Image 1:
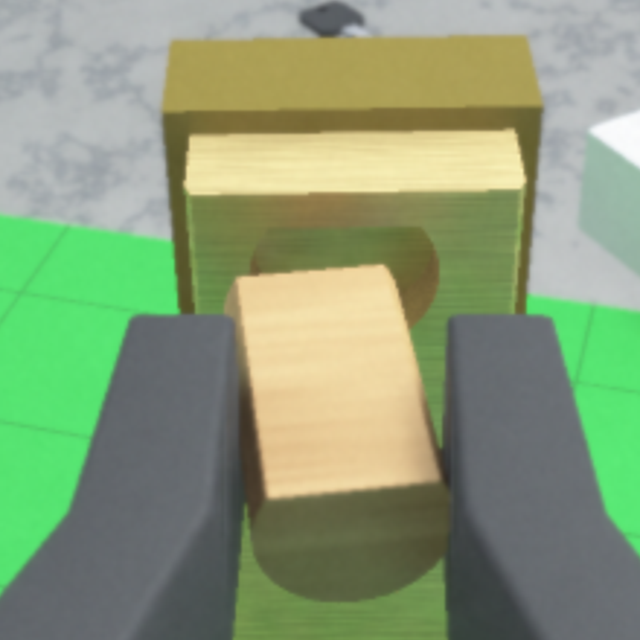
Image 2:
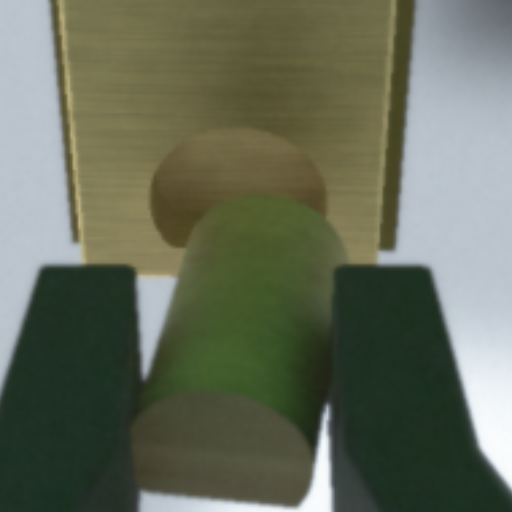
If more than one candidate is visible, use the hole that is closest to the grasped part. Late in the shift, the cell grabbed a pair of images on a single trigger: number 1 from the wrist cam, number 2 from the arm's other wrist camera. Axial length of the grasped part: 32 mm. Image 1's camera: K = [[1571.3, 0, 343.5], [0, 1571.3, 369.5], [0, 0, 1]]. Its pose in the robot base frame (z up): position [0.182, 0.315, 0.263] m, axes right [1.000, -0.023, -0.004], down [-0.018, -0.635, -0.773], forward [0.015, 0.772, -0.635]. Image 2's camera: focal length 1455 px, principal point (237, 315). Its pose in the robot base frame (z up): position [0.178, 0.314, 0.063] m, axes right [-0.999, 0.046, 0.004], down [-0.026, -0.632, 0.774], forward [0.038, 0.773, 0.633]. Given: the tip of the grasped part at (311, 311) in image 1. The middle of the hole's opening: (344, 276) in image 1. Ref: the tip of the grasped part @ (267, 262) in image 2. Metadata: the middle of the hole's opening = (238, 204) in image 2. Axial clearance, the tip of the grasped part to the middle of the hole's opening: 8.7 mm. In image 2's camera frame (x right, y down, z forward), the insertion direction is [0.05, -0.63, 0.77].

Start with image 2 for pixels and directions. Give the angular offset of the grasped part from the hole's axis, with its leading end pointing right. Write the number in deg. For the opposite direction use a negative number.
6
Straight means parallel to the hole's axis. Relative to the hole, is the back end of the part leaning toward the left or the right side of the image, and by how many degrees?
Toward the left side, 6 degrees
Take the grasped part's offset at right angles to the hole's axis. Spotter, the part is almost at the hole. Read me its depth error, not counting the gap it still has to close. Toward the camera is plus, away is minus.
-1.7 mm
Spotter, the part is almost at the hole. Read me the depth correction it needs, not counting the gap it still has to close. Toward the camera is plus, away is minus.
+1.7 mm
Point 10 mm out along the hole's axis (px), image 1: (346, 333)
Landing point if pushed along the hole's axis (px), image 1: (310, 263)
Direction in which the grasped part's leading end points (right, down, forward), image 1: [-0.13, -0.63, 0.76]
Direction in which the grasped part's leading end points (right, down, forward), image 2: [0.16, -0.62, 0.77]
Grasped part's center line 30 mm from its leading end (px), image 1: (351, 512)
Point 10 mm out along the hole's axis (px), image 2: (234, 255)
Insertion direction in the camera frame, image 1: [-0.02, -0.63, 0.77]
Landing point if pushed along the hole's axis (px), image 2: (269, 217)
